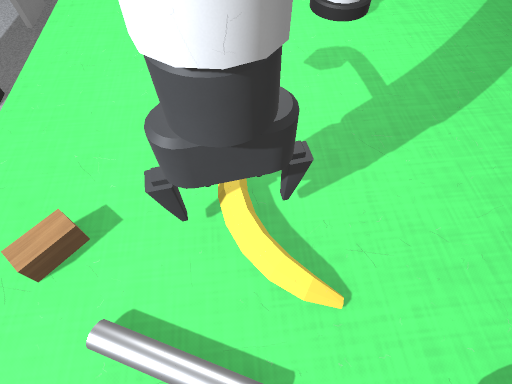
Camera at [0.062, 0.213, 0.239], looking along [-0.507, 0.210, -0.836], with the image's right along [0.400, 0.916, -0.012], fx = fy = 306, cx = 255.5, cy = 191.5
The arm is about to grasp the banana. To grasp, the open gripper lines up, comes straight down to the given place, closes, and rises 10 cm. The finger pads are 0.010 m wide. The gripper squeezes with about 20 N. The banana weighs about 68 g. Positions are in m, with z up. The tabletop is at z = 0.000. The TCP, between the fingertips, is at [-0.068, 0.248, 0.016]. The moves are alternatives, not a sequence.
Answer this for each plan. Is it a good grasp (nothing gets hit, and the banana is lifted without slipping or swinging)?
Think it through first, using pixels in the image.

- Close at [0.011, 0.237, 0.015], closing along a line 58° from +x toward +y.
Open fingertips: [206, 290] and [318, 306]
Their height above the table: 0.015 m
Way in: clear.
Between the pads: nothing. They close 0.003 m to the side of it.
Answer: No.

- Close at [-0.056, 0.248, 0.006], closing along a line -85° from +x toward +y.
Open fingertips: [197, 244] and [281, 203]
Their height above the table: 0.006 m
Way in: clear.
The fingers overlap it by 0.017 m from their tips.
Width at the pads: 0.027 m
Once gripped, the pads press on it about 5° from head-on.
Weight: about 68 g
Center of mass: [252, 214], 0.010 m horizontally from the middle of where it's gripped
The pads can hold that.
Answer: Yes.
